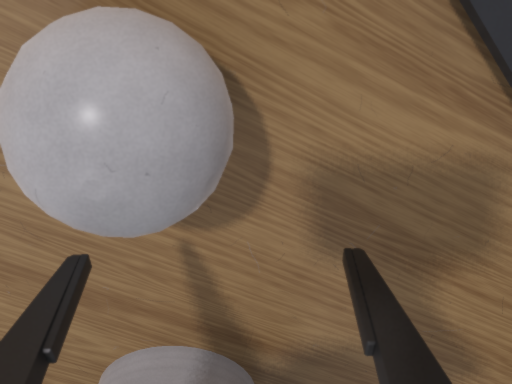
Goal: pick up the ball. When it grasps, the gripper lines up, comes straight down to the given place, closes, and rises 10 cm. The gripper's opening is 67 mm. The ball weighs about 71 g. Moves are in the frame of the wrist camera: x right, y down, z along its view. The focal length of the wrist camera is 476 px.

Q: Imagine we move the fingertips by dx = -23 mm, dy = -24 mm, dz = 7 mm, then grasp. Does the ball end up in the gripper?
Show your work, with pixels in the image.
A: Open fingertips: [16, 172] and [255, 166]
Their height above the table: 35 mm
Way in: clear.
The fingers overlap it by 24 mm from their tips.
Width at the pads: 55 mm
Once gripped, the pads press on it about 20° from head-on.
Weight: about 71 g
Center of mass: [122, 126], 11 mm horizontally from the middle of where it's gripped
The pads can hold that.
Answer: Yes
